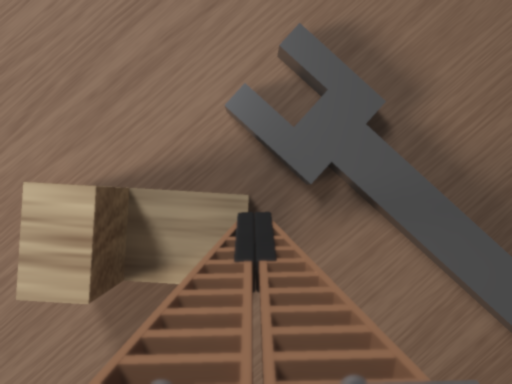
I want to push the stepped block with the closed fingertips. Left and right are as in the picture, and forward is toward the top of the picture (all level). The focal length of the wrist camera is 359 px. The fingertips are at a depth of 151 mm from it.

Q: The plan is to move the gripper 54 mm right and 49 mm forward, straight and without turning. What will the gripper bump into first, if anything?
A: Nothing

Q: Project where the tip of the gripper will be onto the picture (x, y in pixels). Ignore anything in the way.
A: (381, 109)

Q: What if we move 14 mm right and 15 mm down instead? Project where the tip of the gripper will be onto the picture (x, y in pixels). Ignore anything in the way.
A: (285, 222)

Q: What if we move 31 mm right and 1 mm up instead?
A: (327, 226)

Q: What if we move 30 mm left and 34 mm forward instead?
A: (183, 144)

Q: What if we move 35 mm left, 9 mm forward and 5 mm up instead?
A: (167, 203)
